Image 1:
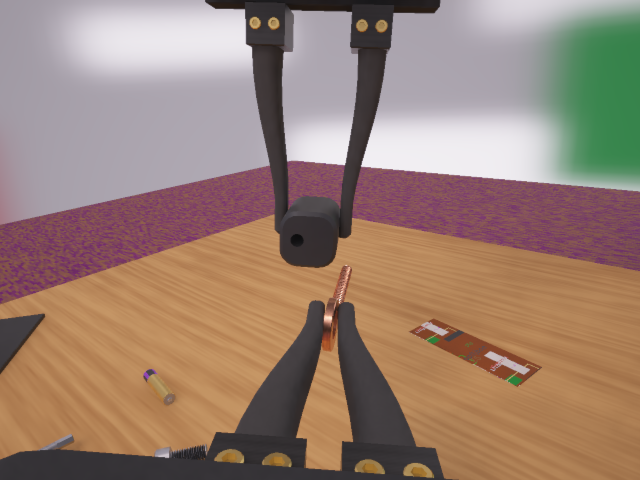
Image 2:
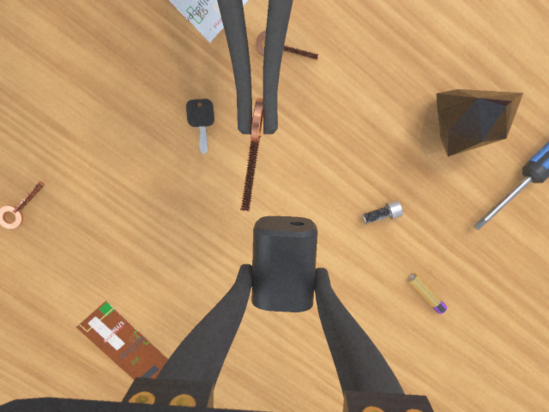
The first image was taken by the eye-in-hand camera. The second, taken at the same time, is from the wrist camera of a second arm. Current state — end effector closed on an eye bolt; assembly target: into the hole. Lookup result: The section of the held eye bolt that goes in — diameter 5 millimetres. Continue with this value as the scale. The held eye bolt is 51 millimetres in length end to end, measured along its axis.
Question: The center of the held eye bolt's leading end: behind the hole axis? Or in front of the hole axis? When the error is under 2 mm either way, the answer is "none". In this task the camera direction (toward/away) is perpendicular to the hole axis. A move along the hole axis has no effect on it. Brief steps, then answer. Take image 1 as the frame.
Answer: Image 1: tip at [346, 269], hole at [297, 240]
Image 2: tip at [245, 210], hole at [297, 223]
Let g be the gap along the axis, d the offset away from image 1's camera, and s the offset to the right in image 1
s ≈ 25.2 mm
In image 1 it looks 2.7 mm out along the axis: 0.34 g + 0.93 d - 0.18 s = 2.7
In image 2 it looks 4.5 mm out along the axis: 0.96 g + 0.26 d + 0.04 s = 4.5
Solving: g = 1.7 mm, d = 7.2 mm
Final answer: Behind
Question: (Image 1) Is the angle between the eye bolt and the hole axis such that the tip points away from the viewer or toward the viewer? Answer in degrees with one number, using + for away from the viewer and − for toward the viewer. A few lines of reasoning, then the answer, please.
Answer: Tip at [346, 269]
50 mm back along its center line: [326, 340]
If it were straight, that would be at [342, 322]
The difference has a component of 21.9 px away from the viewer
At about 2.54 px/mm, that's 21.9 / 2.54 = 8.6 mm
Its tail end leans asin(8.6 / 50) = 10° that way, so its tip points toward the viewer
Final answer: -10
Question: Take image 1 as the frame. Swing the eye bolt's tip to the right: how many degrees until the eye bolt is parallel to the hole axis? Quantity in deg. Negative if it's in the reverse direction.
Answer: -4
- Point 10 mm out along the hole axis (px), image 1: [293, 247]
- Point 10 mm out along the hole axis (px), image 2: [298, 200]
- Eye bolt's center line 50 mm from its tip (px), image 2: [261, 99]
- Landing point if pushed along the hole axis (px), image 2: [245, 214]
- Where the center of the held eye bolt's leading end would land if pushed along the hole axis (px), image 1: [347, 268]
